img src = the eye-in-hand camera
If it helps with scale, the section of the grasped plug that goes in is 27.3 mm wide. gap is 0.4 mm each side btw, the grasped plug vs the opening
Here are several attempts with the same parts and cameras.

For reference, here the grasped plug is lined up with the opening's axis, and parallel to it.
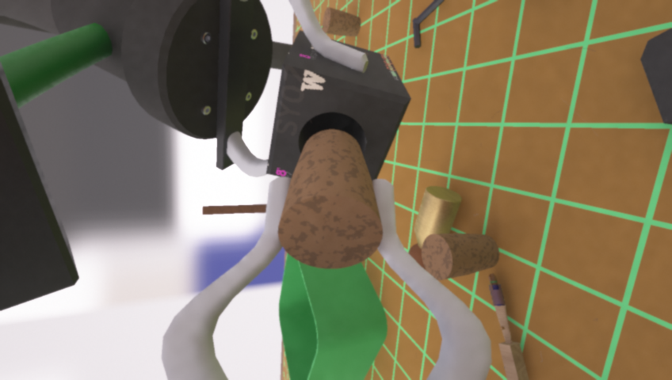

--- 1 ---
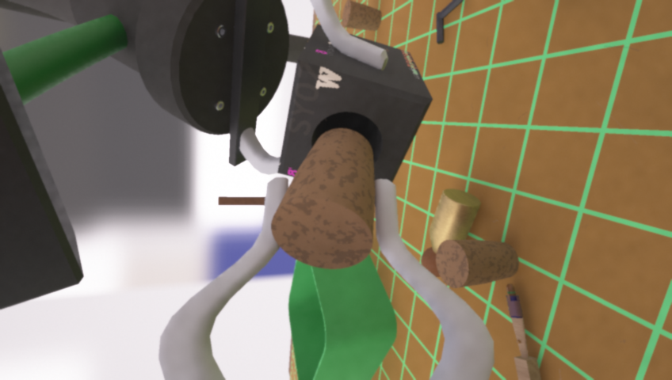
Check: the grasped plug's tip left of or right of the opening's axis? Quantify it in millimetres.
left, 1 mm

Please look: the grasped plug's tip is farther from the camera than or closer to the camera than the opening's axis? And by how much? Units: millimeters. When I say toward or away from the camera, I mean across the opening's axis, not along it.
farther, 2 mm

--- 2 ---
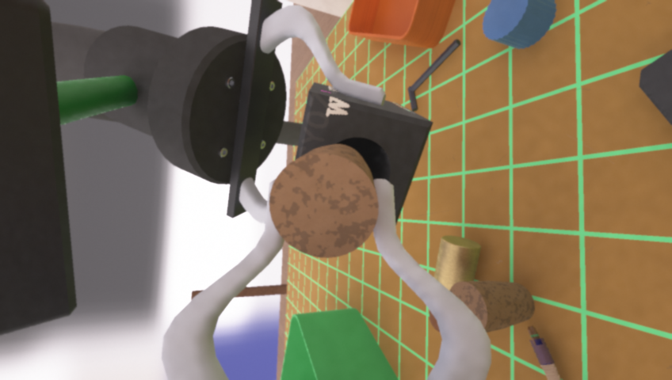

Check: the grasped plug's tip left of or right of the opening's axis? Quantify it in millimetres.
left, 7 mm

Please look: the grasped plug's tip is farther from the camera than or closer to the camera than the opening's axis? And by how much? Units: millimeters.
closer, 2 mm

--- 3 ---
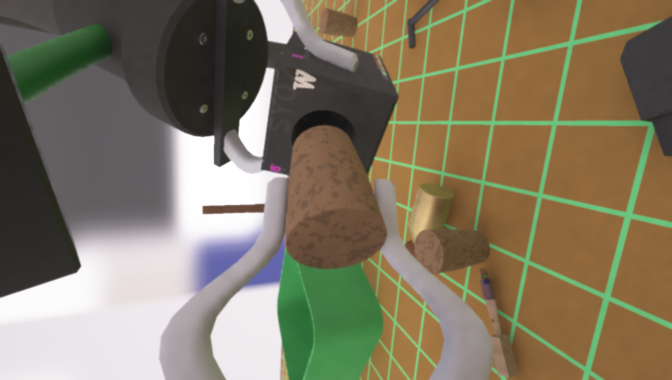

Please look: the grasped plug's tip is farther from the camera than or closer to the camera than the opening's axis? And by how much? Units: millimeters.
closer, 4 mm

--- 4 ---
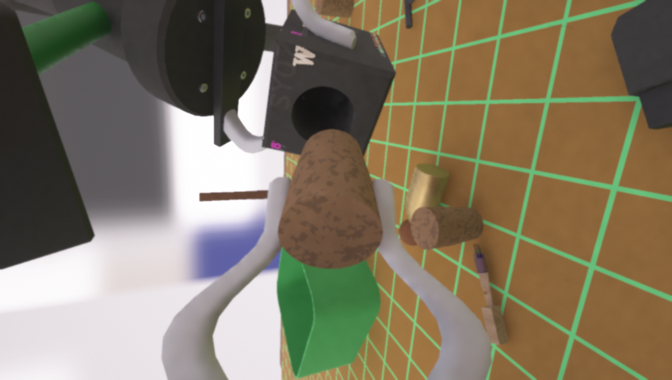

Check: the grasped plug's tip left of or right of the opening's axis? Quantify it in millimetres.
right, 4 mm

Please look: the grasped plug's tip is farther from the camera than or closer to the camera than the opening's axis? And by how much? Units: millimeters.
farther, 4 mm

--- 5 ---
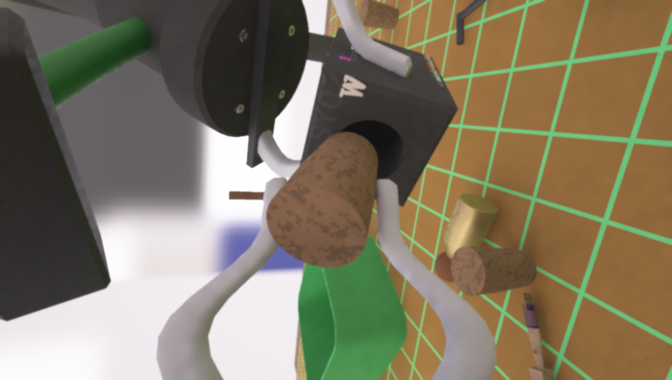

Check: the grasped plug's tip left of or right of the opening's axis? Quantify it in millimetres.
left, 7 mm

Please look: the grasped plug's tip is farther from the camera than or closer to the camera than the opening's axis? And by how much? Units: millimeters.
farther, 2 mm

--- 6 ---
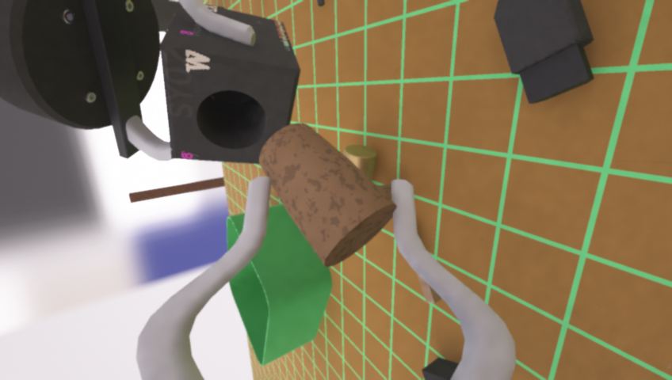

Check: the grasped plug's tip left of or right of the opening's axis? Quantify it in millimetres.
right, 20 mm

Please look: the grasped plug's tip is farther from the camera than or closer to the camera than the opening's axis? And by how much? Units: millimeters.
closer, 4 mm

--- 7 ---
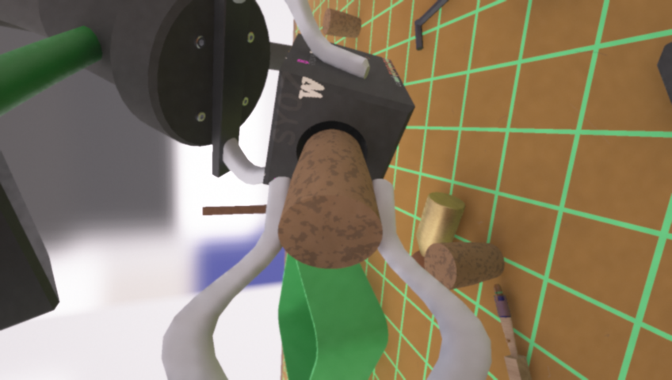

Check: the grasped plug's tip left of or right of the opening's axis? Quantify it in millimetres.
0 mm

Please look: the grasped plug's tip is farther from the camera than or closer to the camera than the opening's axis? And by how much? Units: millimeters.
0 mm
